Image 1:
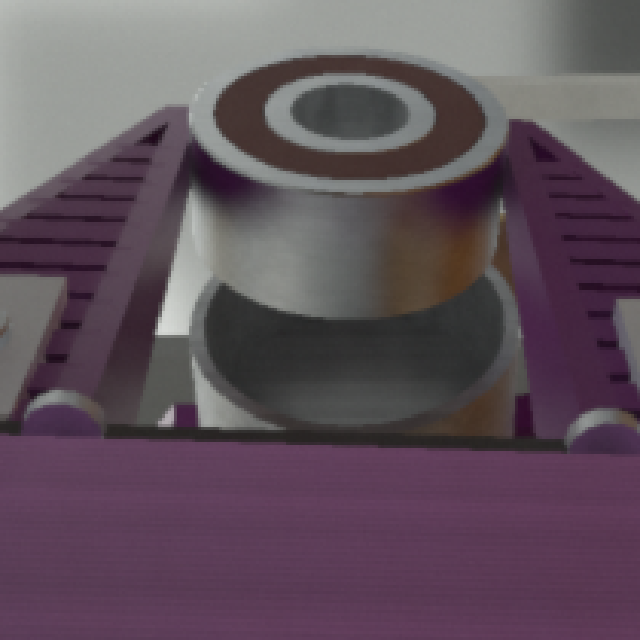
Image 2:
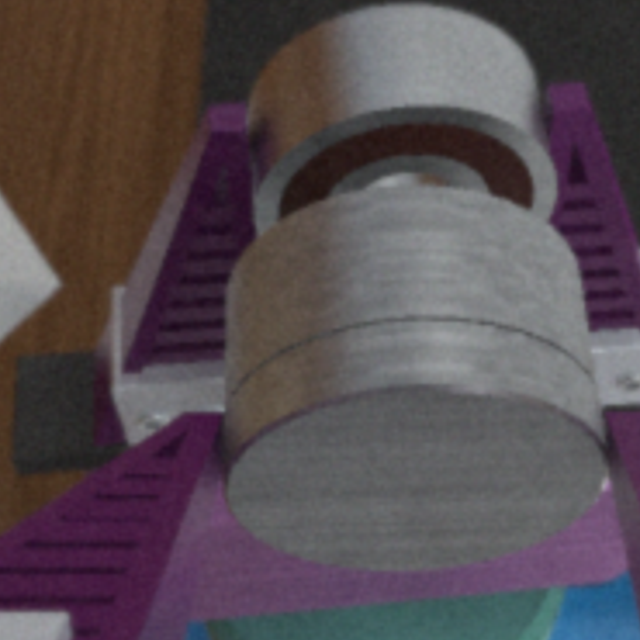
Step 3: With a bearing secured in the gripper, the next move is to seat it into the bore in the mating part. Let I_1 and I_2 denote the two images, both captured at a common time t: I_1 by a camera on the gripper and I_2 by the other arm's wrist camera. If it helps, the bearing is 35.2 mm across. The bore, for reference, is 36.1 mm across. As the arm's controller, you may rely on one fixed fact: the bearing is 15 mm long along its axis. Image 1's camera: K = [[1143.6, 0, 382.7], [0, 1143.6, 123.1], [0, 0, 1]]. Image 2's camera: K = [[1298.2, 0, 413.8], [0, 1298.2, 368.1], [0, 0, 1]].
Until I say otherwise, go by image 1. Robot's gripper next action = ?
Swing the bearing's rear end 3.4 degrees left and 2.2 degrees towards the camera, pivoting on its leading end. Move the bearing 1 mm right and 2 mm towards the camera. Then slide it straight in.
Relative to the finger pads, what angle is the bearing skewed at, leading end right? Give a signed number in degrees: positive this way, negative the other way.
0.0
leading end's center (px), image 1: (345, 225)
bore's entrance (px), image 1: (354, 315)
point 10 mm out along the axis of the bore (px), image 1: (353, 248)
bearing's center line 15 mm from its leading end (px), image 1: (350, 111)
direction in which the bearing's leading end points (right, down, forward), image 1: [-0.05, 0.88, 0.47]
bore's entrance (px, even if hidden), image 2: (404, 302)
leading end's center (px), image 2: (406, 209)
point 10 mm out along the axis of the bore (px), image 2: (399, 233)
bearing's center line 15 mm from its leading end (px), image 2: (393, 112)
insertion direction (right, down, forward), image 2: [0.06, 0.84, -0.55]
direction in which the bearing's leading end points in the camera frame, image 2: [0.12, 0.85, -0.51]
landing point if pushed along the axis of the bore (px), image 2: (412, 291)
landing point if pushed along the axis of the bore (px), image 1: (348, 304)
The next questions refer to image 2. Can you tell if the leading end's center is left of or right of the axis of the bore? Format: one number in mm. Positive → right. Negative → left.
1
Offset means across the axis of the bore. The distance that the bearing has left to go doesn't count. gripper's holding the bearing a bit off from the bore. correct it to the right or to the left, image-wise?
to the left
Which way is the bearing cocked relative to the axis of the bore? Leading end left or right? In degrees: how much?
right, 3.2 degrees
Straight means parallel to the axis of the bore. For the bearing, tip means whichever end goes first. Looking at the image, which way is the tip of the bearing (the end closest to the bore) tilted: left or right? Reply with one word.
right
